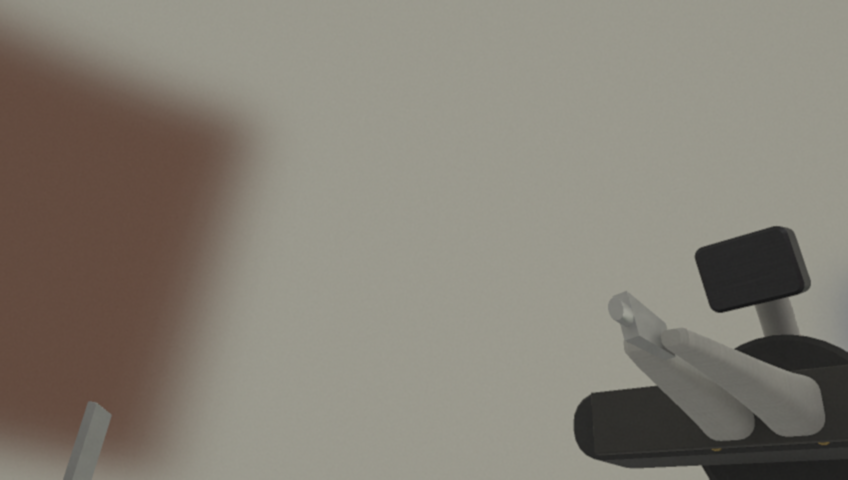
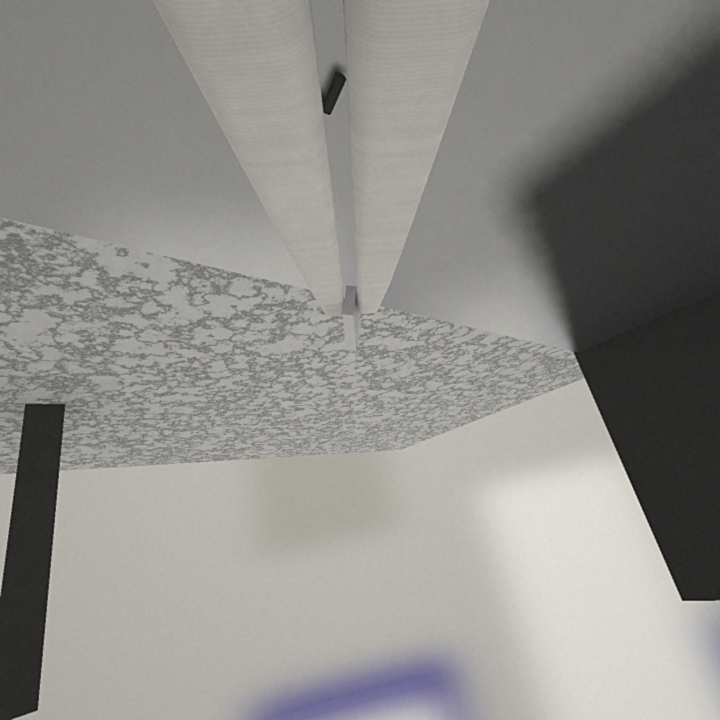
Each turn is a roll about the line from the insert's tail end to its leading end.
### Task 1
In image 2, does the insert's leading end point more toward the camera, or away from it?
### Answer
away
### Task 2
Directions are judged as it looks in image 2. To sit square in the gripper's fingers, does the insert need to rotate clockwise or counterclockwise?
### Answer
counterclockwise
